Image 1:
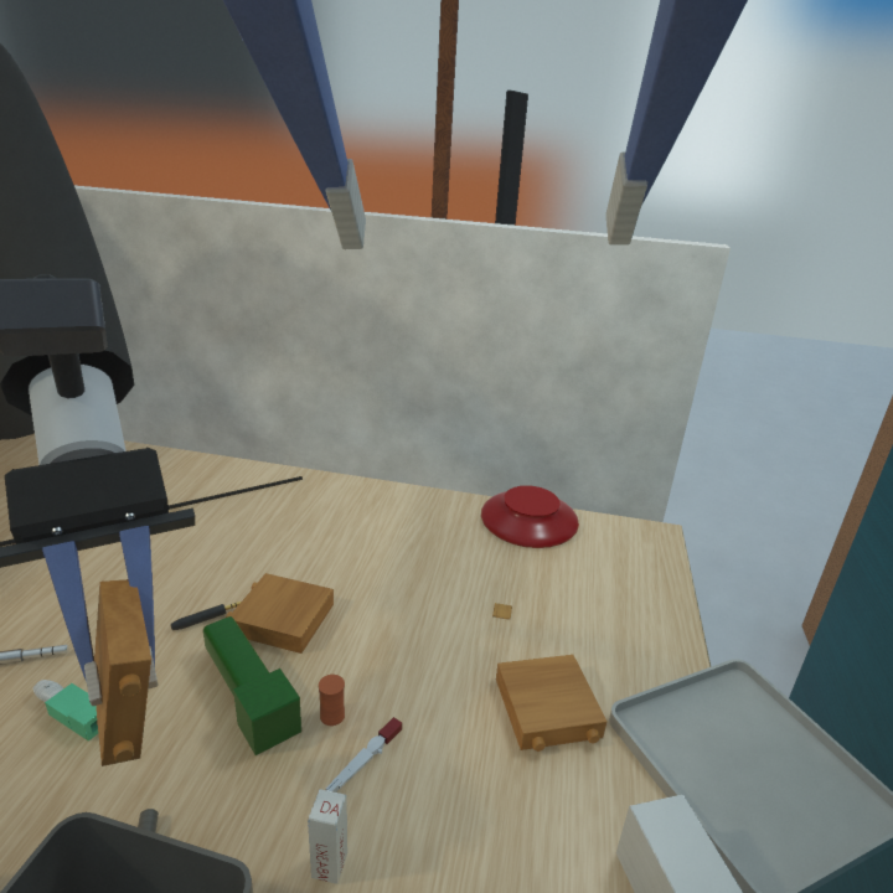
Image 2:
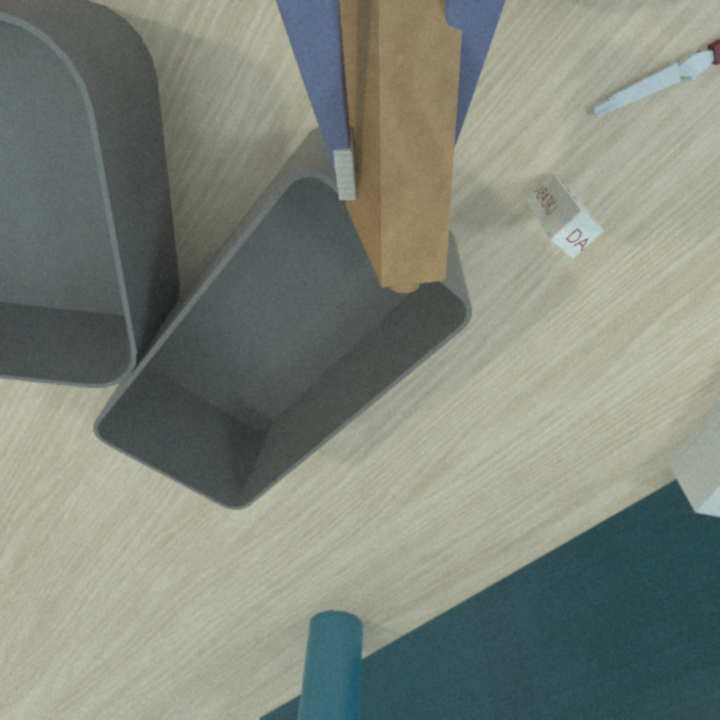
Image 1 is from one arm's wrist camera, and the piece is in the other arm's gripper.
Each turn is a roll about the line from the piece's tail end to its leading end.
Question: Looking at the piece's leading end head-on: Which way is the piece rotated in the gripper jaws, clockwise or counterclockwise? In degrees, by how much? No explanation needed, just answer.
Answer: Clockwise, 12 degrees

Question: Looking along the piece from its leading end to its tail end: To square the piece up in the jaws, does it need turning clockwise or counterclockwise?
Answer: Counterclockwise

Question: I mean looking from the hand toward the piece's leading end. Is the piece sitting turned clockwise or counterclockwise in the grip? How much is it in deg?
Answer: Counterclockwise, 12 degrees
